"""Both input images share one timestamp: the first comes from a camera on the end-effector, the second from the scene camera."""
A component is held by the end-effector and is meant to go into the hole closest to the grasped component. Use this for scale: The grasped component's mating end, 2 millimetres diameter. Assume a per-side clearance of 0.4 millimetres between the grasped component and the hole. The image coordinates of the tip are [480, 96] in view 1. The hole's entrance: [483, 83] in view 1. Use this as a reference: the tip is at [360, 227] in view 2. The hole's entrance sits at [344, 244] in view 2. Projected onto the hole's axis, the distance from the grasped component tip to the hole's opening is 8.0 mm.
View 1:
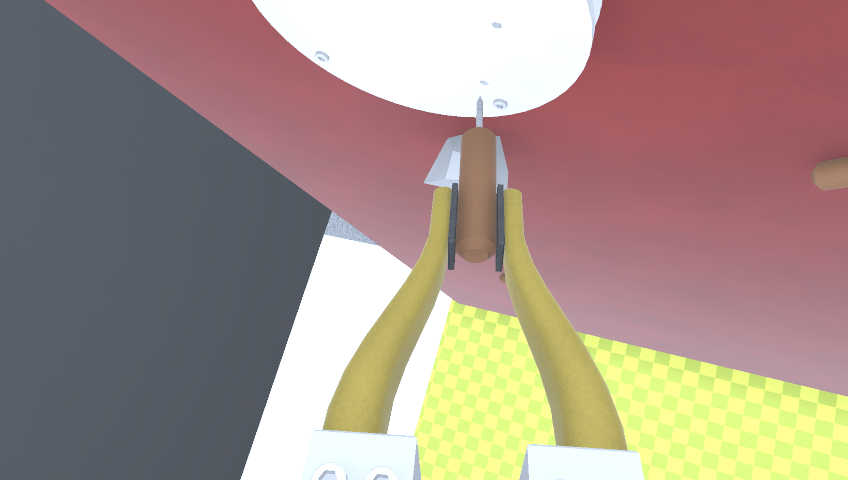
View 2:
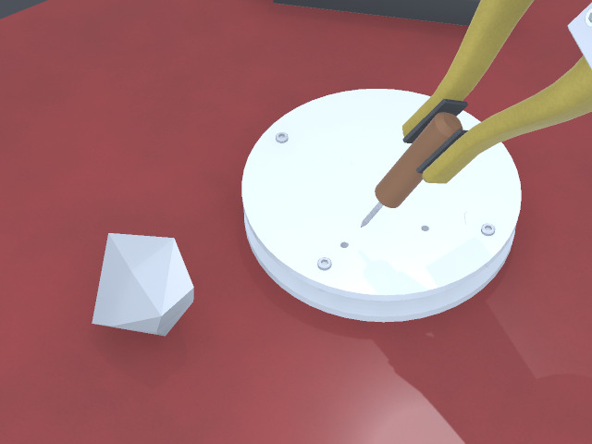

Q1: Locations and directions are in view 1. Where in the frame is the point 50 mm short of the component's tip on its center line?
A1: [476, 220]
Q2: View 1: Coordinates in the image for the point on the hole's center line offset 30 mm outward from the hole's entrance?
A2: [459, 166]
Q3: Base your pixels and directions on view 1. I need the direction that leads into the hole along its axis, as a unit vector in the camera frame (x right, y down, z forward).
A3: [0.28, -0.94, 0.21]
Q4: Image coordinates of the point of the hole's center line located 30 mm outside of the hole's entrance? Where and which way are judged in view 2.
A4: [345, 187]
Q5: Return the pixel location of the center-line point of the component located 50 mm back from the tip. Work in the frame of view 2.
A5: [433, 142]
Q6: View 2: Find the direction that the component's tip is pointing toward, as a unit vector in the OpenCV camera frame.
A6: [-0.41, 0.53, 0.74]
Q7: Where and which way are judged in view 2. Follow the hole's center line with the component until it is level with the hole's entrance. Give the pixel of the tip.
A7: [360, 241]
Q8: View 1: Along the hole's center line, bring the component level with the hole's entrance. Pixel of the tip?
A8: [486, 74]
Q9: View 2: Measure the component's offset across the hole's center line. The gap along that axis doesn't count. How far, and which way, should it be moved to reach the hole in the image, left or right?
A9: 6 mm left
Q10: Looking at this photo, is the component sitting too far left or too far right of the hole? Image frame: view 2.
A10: It's sitting too far right.
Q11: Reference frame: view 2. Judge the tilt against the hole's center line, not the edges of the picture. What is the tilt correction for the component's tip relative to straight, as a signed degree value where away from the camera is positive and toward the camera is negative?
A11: -3°
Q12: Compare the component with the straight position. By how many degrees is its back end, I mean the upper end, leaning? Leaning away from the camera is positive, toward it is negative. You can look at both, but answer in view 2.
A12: -3°
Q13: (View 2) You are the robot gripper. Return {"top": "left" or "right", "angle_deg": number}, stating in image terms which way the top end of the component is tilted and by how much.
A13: {"top": "right", "angle_deg": 26}
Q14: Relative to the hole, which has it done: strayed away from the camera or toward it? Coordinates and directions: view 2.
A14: away
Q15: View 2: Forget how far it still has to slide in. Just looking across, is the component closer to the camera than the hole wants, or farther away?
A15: farther away
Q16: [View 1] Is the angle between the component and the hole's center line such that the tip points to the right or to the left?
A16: left
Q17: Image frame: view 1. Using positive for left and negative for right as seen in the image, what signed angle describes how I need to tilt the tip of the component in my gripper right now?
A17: -9°
